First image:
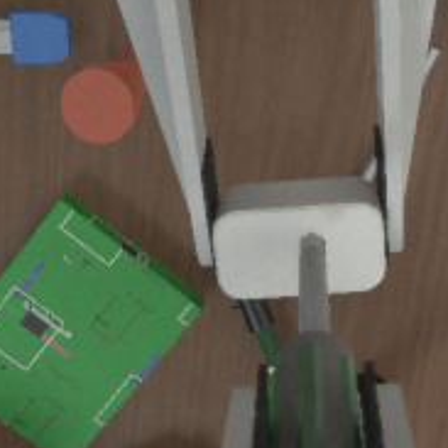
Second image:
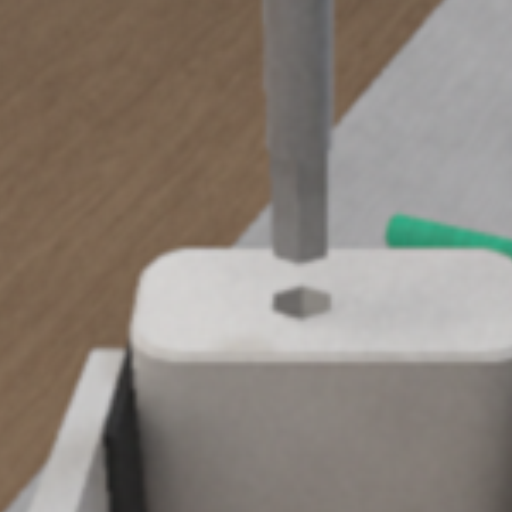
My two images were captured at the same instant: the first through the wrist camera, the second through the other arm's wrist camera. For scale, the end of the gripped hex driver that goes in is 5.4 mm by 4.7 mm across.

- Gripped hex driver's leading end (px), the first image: (312, 243)
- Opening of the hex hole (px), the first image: (313, 247)
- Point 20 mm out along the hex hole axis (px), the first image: (314, 279)
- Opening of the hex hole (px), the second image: (301, 302)
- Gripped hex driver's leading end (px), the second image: (300, 252)
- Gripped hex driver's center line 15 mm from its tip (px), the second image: (298, 89)
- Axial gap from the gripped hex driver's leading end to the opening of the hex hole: 6.9 mm
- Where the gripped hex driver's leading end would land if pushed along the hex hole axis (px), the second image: (301, 320)
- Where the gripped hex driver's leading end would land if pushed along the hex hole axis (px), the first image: (311, 233)
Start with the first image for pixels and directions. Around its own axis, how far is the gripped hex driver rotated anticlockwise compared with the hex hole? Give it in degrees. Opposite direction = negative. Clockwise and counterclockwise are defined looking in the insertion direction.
-3
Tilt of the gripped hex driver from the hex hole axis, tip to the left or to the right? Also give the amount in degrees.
0 degrees
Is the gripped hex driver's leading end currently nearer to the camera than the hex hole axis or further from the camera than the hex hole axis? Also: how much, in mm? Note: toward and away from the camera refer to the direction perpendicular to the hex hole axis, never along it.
Nearer, 3.1 mm
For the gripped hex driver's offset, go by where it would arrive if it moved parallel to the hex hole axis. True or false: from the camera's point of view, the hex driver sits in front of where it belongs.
True
